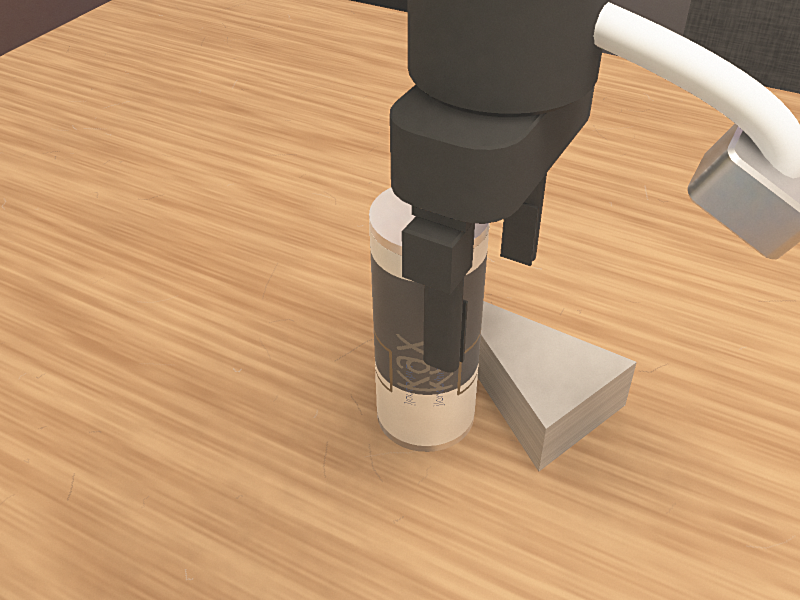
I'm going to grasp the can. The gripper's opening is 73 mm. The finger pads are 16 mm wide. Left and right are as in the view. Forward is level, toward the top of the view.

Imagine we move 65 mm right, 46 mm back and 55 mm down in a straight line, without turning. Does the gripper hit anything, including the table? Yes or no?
No
